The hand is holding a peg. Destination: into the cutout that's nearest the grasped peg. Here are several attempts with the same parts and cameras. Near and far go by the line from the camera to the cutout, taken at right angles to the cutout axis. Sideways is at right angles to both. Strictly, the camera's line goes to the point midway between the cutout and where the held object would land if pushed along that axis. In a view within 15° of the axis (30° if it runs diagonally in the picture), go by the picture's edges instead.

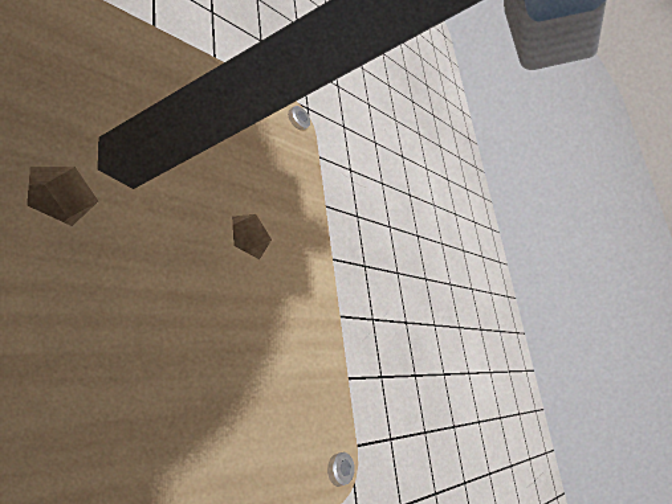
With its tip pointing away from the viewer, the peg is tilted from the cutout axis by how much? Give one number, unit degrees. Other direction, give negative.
0.0

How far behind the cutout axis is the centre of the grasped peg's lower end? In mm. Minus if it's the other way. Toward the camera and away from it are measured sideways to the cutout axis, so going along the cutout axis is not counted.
1.7

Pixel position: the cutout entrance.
(61, 193)

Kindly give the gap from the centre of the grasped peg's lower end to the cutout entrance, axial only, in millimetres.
9.5

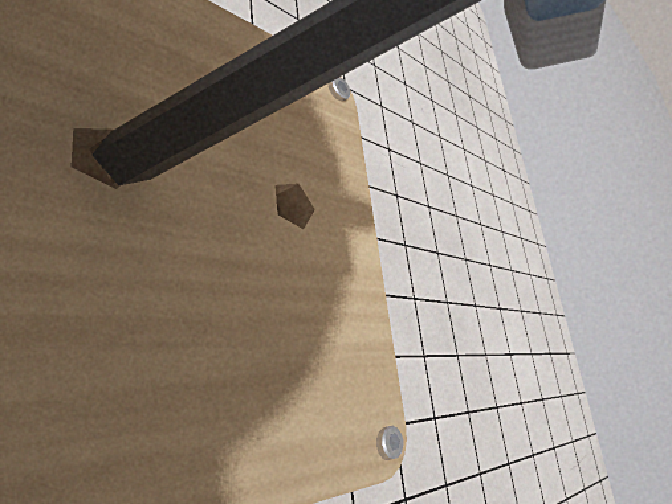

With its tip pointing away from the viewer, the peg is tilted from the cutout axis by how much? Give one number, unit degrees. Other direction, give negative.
-2.7

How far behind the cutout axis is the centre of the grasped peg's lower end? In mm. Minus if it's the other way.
0.5

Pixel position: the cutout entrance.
(105, 155)

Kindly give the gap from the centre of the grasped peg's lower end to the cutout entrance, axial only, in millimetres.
0.9

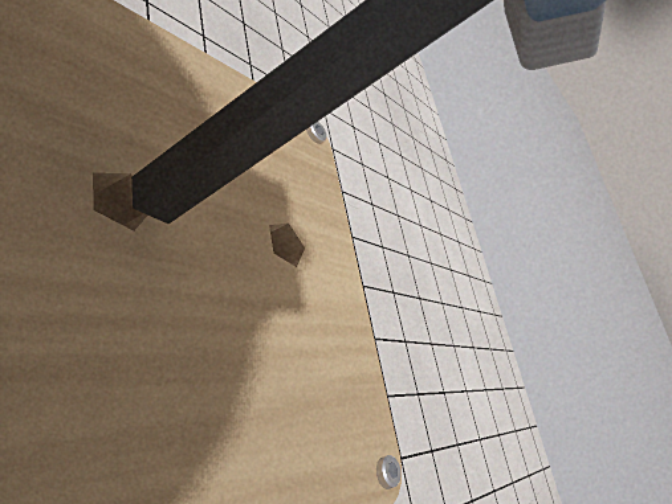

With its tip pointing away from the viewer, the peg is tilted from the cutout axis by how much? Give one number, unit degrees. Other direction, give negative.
6.6

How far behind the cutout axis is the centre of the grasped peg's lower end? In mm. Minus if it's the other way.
1.1

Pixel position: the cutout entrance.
(122, 198)

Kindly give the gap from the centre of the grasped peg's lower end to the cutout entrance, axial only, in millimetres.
3.1

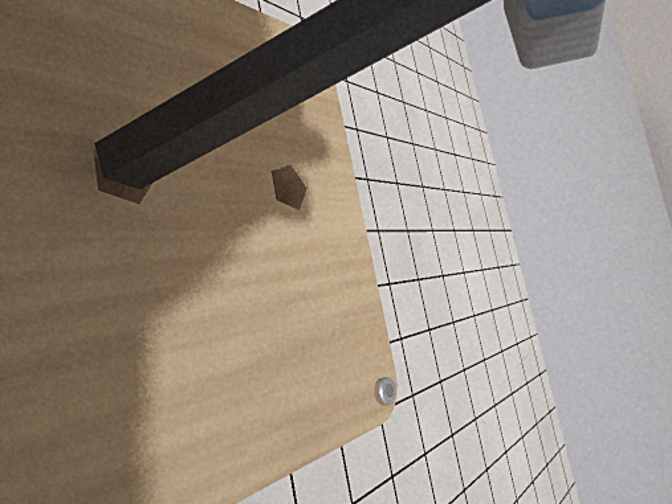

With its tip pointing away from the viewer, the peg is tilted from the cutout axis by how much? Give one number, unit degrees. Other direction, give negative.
-2.6

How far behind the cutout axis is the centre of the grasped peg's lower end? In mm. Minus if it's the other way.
-2.1

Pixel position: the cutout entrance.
(124, 172)

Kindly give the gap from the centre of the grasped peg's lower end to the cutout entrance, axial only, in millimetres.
3.1

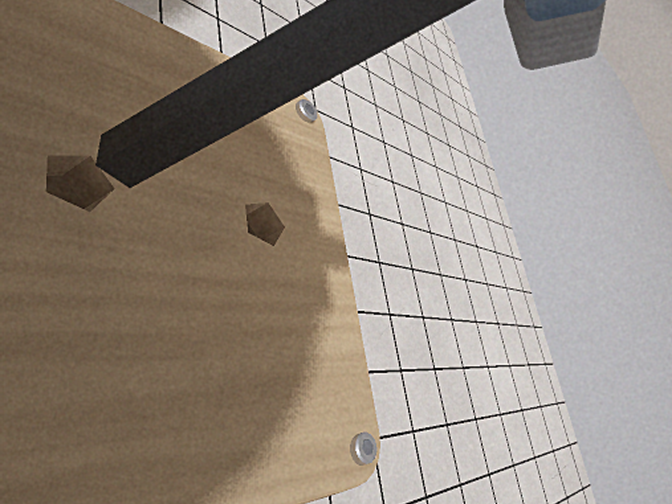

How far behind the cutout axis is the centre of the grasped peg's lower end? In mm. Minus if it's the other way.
-1.0

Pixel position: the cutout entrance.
(78, 180)

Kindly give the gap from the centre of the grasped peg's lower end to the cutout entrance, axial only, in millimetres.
8.9

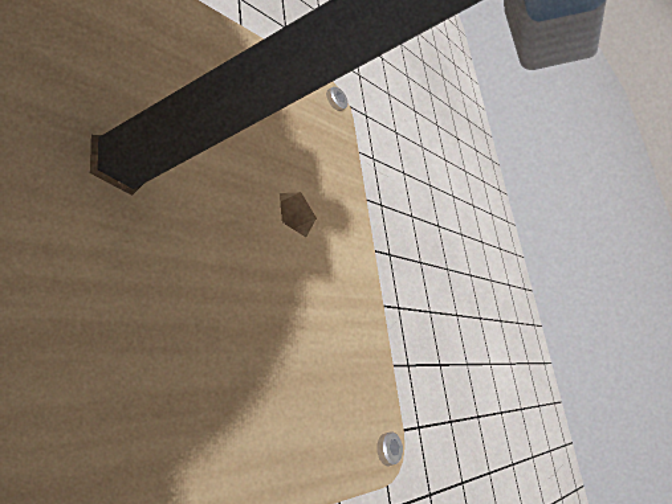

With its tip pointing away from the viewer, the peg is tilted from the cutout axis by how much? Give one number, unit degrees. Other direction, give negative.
0.0

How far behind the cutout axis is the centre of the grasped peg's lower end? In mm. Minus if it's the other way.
0.0

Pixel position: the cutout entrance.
(121, 162)

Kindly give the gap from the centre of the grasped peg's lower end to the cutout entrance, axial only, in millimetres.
0.2

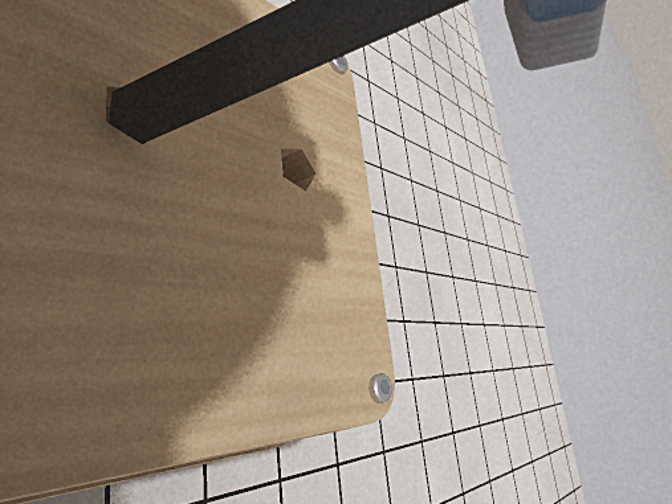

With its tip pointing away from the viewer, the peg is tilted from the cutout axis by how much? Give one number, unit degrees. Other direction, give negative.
3.6

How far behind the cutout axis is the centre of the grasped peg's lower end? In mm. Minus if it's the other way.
-2.3

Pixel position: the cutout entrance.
(134, 113)

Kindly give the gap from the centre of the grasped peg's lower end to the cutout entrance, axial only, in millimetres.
1.9

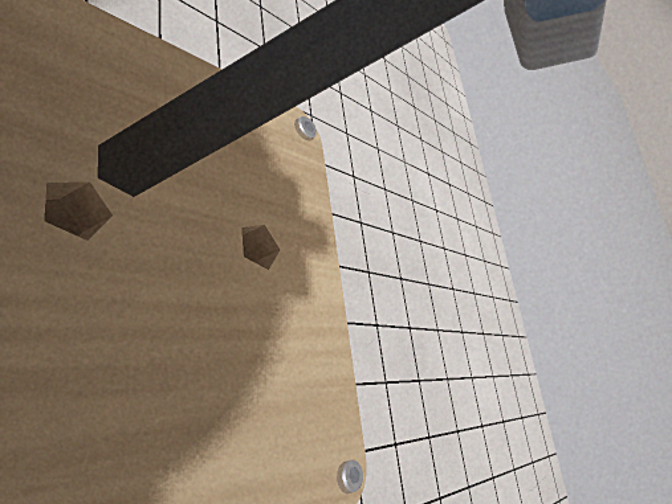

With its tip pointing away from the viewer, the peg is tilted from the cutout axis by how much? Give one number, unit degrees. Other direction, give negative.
-0.6

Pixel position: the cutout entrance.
(77, 208)

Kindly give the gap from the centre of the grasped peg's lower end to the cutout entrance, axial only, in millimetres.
9.8
